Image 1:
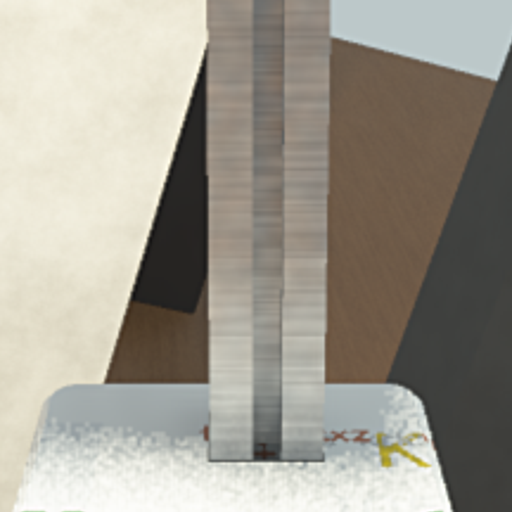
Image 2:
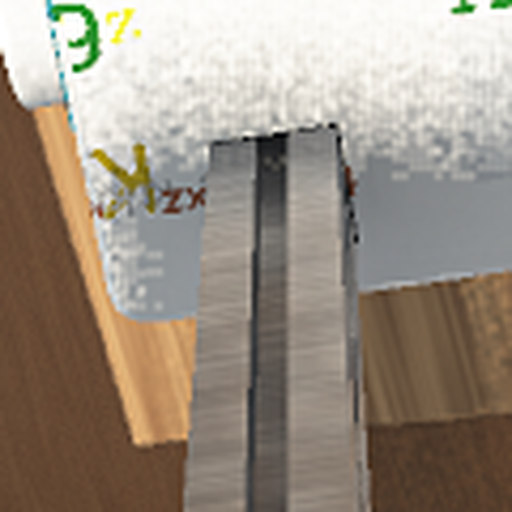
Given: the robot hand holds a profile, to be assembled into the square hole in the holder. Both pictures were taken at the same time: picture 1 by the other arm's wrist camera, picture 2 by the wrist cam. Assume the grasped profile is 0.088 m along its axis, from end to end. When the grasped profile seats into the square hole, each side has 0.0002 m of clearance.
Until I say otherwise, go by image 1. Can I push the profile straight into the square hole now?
Yes. It's lined up and straight, so push it straight in.
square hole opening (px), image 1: (265, 431)
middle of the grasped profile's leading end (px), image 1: (265, 430)
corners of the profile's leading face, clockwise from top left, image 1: (211, 403), (316, 403), (323, 459), (210, 459)
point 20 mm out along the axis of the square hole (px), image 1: (266, 229)
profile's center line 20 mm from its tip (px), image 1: (266, 227)
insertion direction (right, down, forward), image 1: [0.00, 0.96, 0.27]
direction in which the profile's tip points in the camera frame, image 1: [0.00, 0.96, 0.27]
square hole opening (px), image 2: (283, 193)
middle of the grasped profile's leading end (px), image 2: (282, 193)
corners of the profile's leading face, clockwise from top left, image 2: (209, 145), (335, 126), (355, 240), (231, 259)
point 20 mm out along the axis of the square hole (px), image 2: (282, 317)
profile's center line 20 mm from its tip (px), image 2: (282, 317)
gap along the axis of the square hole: 0 mm
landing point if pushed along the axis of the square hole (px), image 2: (282, 192)
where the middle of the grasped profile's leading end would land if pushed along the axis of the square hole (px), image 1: (265, 432)
